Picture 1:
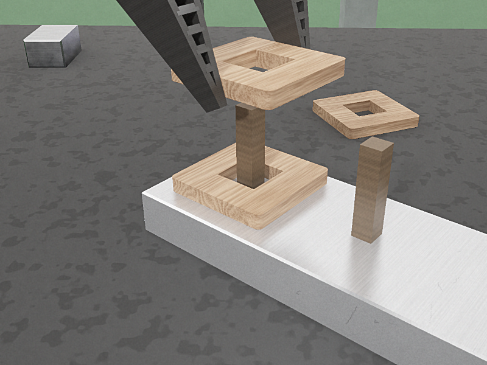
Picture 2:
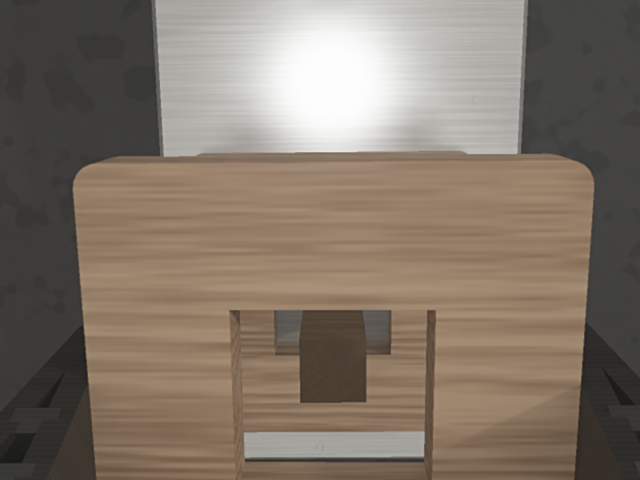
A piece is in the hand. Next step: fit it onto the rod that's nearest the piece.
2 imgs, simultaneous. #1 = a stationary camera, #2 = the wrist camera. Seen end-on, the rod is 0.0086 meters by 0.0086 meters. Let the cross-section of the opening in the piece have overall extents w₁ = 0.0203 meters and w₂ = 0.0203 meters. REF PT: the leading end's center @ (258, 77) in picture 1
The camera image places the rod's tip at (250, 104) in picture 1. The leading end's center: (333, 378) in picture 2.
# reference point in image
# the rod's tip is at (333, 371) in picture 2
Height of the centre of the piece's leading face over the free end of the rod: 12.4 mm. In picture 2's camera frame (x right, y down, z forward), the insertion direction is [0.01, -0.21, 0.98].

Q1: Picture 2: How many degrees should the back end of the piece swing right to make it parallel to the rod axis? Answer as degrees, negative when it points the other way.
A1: 1
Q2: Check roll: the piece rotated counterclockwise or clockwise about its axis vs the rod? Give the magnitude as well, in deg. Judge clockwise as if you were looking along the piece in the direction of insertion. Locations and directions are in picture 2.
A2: 0°
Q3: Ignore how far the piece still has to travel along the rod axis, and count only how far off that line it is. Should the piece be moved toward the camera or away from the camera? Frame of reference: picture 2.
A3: away from the camera
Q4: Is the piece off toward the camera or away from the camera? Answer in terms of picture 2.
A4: toward the camera
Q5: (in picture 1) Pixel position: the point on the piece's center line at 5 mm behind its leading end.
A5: (258, 65)
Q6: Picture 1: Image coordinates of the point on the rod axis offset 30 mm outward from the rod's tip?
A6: (249, 31)
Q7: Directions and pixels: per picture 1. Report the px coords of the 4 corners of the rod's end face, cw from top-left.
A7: (235, 105), (248, 99), (265, 104), (251, 110)
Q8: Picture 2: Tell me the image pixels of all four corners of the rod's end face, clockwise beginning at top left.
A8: (299, 340), (366, 339), (366, 402), (300, 402)
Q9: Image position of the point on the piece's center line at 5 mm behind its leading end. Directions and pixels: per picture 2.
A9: (333, 397)
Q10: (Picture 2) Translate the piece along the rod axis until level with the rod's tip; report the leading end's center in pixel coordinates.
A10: (333, 339)
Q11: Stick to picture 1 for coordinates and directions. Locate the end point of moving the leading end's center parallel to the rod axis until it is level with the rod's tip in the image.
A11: (258, 107)
